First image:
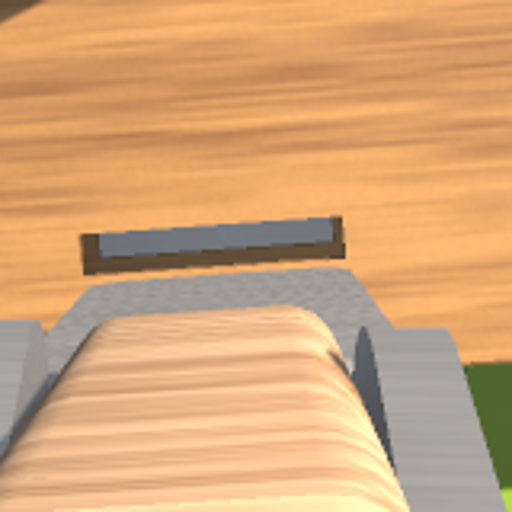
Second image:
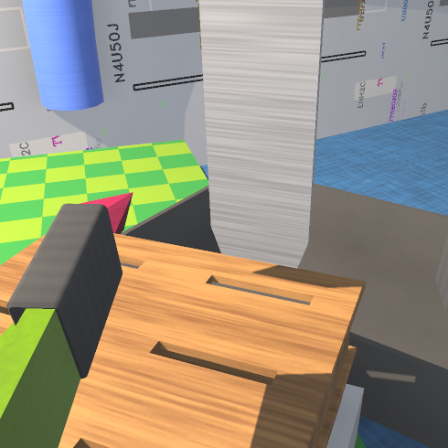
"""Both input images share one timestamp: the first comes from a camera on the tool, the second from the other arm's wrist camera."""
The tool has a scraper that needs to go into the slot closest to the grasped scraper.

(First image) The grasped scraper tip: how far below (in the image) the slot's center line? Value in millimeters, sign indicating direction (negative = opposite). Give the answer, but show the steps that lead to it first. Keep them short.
Tip at (220, 278), slot at (211, 246)
Gap along the axis ≈ 7.3 mm
Pushed straight in, it lands at (221, 271)
Its miss has a component of 25.0 px down in the image
Scale that way ≈ 9.61 px/mm
Offset = 25.0 / 9.61 = 2.6 mm
=> 2.6
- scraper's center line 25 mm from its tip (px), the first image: (217, 304)
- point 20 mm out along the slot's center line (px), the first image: (207, 262)
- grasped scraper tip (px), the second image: (259, 260)
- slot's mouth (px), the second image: (258, 289)
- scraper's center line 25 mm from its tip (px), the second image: (259, 169)
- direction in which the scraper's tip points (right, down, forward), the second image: [0.02, 0.84, 0.54]
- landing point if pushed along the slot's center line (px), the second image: (258, 283)
